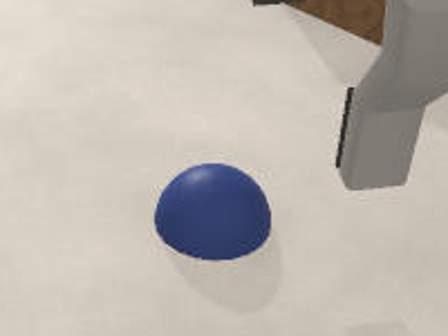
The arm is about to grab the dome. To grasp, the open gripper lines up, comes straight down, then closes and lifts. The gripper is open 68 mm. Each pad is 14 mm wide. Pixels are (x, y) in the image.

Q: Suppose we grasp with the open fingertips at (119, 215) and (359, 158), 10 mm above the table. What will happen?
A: It slips out of the fingers as they lift.
